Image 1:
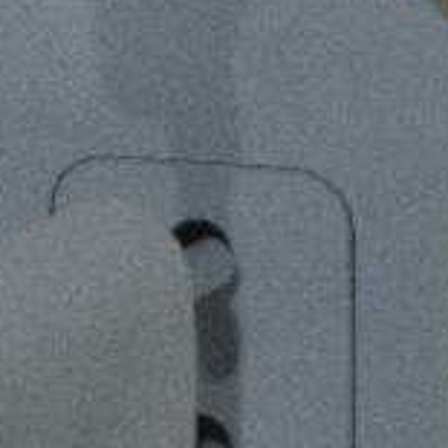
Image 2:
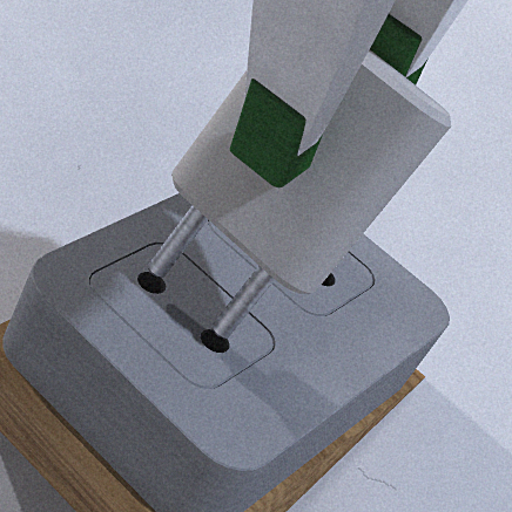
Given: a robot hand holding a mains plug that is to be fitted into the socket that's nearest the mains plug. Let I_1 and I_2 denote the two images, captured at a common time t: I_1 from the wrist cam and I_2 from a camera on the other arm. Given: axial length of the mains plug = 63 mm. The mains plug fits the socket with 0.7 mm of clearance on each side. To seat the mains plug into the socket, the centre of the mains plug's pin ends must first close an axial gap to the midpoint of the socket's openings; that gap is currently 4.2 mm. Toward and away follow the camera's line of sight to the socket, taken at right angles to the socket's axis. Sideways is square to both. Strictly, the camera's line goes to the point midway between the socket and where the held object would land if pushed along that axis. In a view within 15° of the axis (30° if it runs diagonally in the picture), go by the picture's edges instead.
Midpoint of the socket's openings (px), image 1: (198, 348)
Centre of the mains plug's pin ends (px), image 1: (215, 361)
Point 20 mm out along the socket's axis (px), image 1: (182, 433)
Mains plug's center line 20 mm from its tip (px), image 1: (117, 430)
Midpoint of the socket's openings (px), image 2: (182, 311)
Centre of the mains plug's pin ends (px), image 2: (186, 302)
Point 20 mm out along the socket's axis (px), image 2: (219, 244)
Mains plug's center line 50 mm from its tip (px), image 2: (334, 112)
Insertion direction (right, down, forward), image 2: [-0.31, 0.71, 0.64]
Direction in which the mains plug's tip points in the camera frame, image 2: [-0.54, 0.76, 0.37]
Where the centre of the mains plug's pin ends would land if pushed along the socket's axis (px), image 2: (179, 315)
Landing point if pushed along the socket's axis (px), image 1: (218, 346)

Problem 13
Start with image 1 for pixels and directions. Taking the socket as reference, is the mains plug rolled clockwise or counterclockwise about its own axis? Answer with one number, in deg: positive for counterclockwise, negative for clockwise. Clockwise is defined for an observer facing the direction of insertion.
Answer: +1

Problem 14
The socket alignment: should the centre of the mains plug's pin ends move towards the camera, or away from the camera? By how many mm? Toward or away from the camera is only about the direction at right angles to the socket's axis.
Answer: Away, 1 mm

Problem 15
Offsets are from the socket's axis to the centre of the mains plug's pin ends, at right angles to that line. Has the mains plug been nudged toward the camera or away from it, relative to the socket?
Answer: Toward it

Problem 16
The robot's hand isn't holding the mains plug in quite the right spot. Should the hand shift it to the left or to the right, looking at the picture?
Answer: It should shift it to the left.

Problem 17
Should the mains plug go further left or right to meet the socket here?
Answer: left

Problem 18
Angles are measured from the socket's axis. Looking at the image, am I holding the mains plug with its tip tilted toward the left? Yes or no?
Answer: No

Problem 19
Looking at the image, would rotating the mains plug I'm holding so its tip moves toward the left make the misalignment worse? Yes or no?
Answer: No

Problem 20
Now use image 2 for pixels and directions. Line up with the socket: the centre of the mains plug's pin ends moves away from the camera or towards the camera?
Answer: Away
